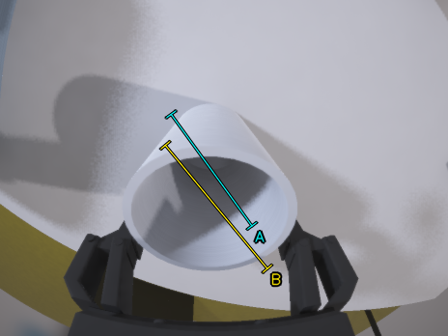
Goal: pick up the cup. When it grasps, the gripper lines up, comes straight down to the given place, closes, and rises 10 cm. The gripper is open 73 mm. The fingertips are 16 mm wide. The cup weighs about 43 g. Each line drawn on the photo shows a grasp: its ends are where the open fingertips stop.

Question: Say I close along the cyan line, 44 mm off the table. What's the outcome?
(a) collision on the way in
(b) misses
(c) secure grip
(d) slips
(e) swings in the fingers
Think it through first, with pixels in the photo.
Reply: Open fingertips: (171, 114) and (251, 225)
Way in: clear.
The fingers overlap it by 26 mm from their tips.
Width at the pads: 62 mm
Once gripped, the pads press on it about 10° from head-on.
Weight: about 43 g
Center of mass: (210, 169), 3 mm horizontally from the middle of where it's gripped
The pads can hold that.
Answer: c
